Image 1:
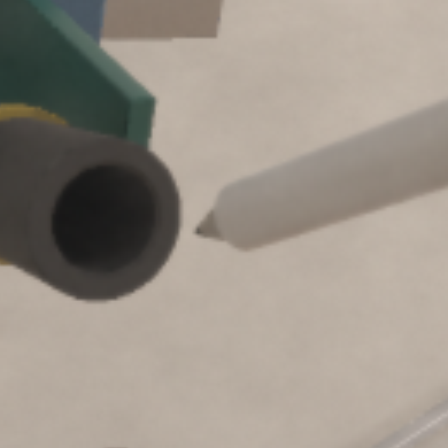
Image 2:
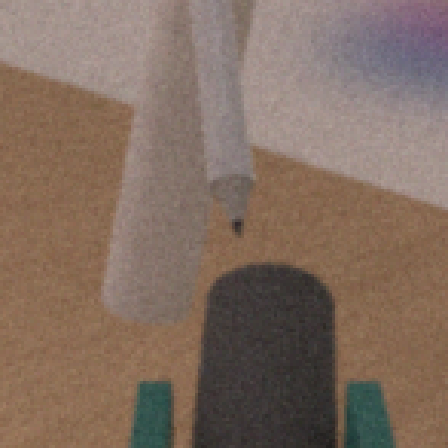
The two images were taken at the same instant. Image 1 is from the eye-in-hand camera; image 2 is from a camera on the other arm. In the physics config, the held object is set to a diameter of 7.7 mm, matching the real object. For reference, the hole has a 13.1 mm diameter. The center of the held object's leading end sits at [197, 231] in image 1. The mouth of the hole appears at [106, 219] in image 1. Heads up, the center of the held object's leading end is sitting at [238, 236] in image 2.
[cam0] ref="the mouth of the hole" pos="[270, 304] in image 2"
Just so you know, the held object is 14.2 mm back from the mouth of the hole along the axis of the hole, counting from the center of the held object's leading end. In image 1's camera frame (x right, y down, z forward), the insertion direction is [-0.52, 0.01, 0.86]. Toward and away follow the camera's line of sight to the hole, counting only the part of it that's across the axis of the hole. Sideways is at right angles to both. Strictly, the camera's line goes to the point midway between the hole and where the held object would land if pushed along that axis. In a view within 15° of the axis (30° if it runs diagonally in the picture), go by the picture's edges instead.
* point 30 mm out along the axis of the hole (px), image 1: [208, 259]
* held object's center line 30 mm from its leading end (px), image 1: [359, 174]
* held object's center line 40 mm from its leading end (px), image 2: [214, 42]
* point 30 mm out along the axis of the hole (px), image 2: [275, 173]
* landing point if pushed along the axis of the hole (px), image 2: [233, 302]
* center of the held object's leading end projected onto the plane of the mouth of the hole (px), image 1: [150, 215]
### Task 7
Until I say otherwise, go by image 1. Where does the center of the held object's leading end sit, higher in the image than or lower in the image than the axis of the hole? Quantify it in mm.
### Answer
higher, 2.3 mm
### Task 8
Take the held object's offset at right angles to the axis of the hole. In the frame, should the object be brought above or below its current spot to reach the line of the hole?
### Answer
Below
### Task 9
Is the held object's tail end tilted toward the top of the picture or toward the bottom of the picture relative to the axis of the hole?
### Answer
up
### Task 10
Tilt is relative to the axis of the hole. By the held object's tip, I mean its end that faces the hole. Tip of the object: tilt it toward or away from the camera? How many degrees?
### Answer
Away, 2°
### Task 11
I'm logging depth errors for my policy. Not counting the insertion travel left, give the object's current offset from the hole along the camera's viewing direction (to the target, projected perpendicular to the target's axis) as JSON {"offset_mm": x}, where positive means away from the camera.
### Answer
{"offset_mm": 5.2}
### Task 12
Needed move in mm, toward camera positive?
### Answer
5.2 mm
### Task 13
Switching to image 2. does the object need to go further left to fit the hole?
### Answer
no
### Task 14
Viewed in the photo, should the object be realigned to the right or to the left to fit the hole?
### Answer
Right
